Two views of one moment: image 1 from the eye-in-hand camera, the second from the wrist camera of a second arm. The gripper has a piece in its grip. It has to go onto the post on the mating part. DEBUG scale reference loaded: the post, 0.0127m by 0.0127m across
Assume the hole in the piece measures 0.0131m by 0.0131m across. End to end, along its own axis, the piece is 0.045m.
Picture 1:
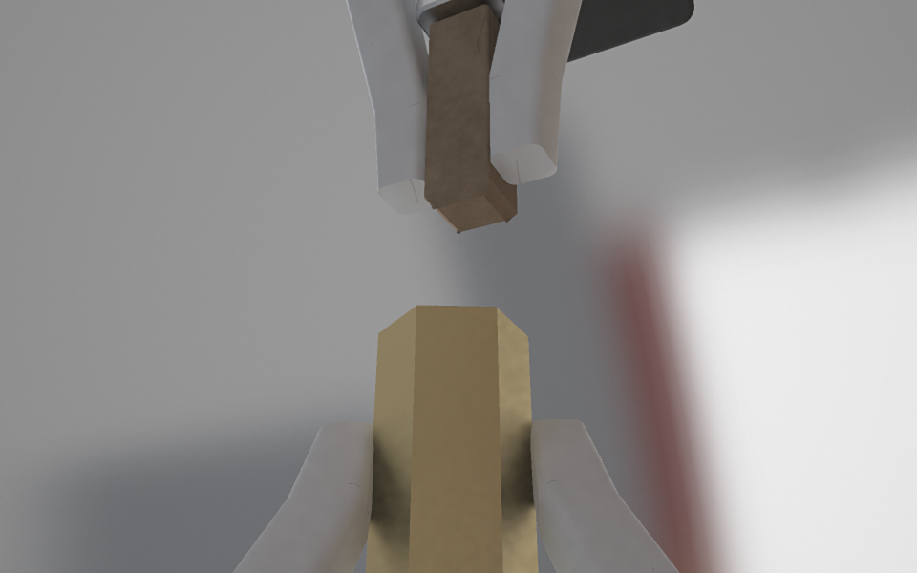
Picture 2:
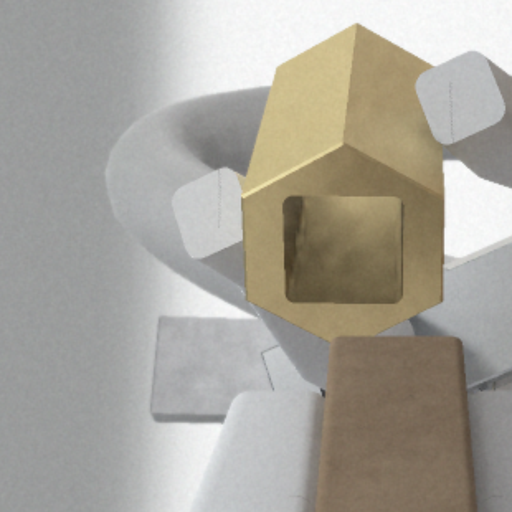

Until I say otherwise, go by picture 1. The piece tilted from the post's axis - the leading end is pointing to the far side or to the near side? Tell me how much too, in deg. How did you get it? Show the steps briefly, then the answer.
If it were straight, the piece would be seen about 66° from end-on
It's seen about 66° from end-on
Its rear end leans 66 - 66 = 0°
=> 0°

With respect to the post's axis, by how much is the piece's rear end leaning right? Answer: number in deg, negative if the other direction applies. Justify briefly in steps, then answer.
Leading end at (453, 333)
30 mm back along its center line: (452, 512)
If it were straight, that would be at (451, 513)
The difference has a component of 1.2 px right
At about 6.54 px/mm, that's 1.2 / 6.54 = 0.2 mm
Its rear end leans asin(0.2 / 30) = 0° that way
=> 0

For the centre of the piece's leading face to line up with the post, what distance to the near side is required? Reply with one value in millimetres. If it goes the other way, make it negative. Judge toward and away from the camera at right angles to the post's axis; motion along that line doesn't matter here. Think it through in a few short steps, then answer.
Picture 1: leading end at (453, 333), post at (471, 214)
Picture 2: leading end at (343, 250), post at (396, 383)
Let g be the gap along the axis, d the offset away from picture 1's camera, and s the offset to the right in picture 1
s ≈ -3.0 mm
In picture 1 it looks 20.2 mm out along the axis: 0.84 g + 0.54 d + 0.01 s = 20.2
In picture 2 it looks -5.8 mm across the axis (right is positive): -0.45 d + 0.89 s = -5.8
Solving: g = 19.6 mm, d = 7.0 mm
=> 7.0
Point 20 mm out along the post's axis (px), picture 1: (471, 319)
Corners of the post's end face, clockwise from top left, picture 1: (430, 207), (486, 191), (511, 222), (458, 235)
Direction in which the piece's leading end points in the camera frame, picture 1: [0.00, -0.89, 0.46]
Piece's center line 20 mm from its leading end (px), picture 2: (350, 179)
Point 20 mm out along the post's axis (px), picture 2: (396, 288)
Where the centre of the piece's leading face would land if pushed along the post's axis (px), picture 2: (336, 338)
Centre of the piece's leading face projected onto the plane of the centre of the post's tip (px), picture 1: (454, 235)

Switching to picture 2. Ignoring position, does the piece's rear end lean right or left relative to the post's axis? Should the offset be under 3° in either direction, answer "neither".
neither
